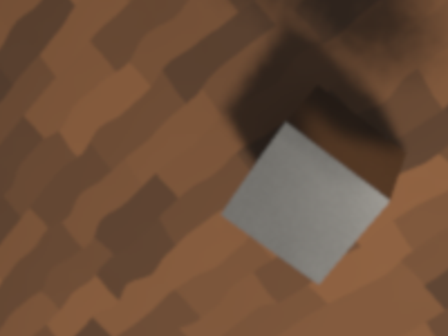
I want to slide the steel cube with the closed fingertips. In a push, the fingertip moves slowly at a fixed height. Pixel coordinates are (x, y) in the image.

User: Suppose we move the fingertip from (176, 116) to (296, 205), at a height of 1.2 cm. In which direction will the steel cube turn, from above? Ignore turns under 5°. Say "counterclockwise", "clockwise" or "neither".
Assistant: counterclockwise
